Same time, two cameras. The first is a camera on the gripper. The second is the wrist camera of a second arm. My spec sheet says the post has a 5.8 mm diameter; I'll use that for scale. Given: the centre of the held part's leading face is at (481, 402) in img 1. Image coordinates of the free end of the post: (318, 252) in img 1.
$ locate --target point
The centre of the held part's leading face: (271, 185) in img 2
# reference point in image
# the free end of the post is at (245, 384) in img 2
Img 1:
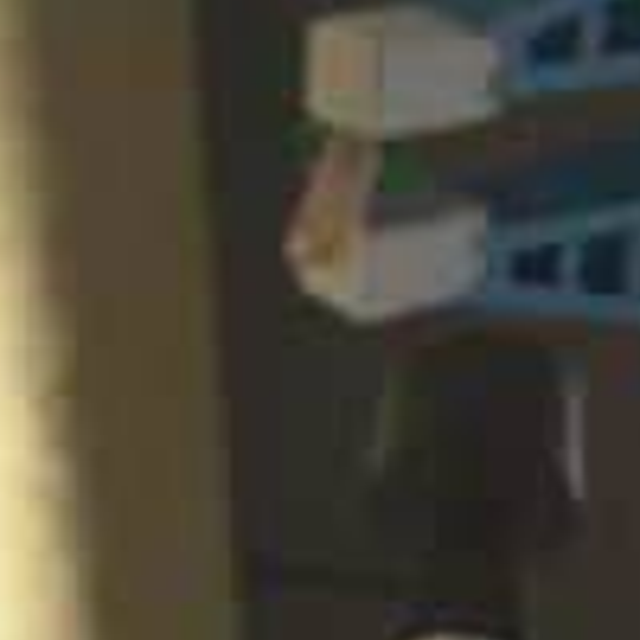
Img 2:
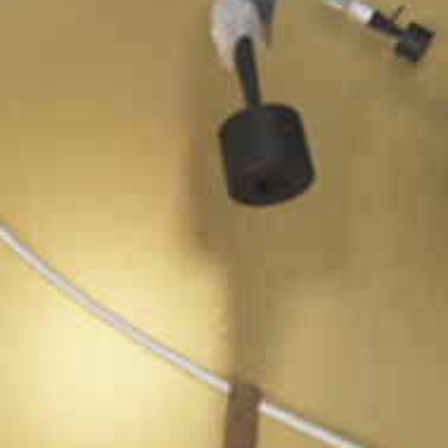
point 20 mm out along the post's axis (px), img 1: (288, 340)
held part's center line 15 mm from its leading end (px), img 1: (470, 539)
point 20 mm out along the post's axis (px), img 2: (255, 281)
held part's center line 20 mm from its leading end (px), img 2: (251, 91)
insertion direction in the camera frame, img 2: [-0.10, 0.90, -0.42]
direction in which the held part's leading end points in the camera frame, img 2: [0.17, 0.90, -0.39]
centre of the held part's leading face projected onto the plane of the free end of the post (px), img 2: (256, 355)
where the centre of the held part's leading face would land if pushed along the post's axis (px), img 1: (500, 255)
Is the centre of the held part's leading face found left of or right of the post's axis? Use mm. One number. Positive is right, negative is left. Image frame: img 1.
16.4
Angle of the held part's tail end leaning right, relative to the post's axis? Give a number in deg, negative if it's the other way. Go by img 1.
3
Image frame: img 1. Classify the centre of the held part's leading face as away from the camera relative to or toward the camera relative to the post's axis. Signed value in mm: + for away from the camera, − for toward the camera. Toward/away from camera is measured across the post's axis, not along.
-3.9
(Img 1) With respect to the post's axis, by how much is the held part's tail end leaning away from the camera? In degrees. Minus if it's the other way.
15
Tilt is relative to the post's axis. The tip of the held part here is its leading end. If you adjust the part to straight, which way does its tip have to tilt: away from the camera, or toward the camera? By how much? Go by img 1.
Away from the camera, 15 degrees
